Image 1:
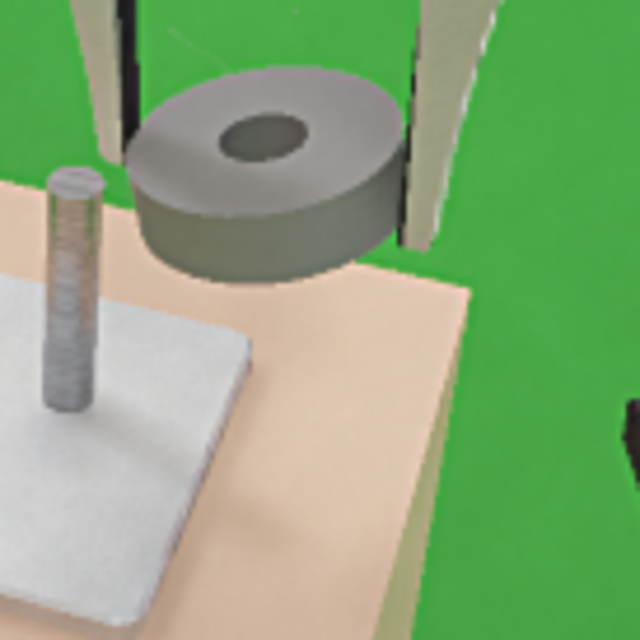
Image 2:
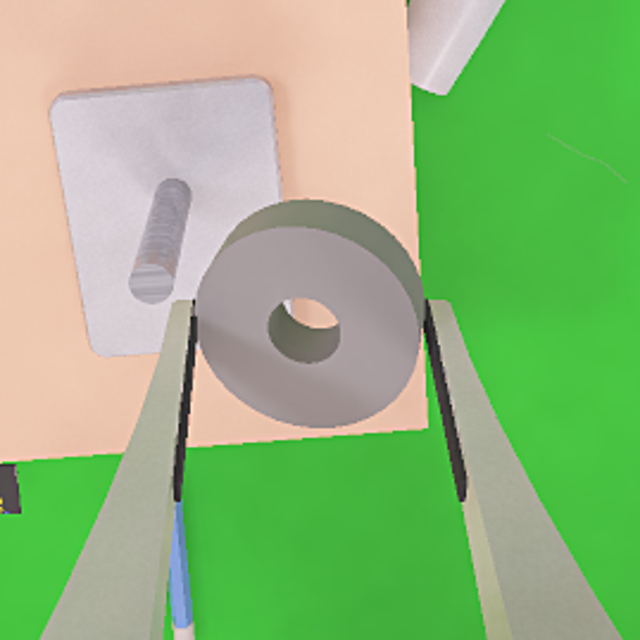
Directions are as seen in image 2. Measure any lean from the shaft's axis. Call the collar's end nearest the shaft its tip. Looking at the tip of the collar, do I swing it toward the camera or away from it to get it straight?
Away
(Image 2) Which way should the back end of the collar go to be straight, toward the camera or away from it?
Toward the camera, by 2°.
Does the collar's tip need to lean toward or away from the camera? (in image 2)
It needs to lean away from the camera.
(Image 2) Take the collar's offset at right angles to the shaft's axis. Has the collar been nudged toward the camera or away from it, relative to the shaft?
Toward it
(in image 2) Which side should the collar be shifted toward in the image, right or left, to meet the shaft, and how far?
Left, 30.2 mm
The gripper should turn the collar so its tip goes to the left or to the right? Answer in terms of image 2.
So the tip goes to the left.
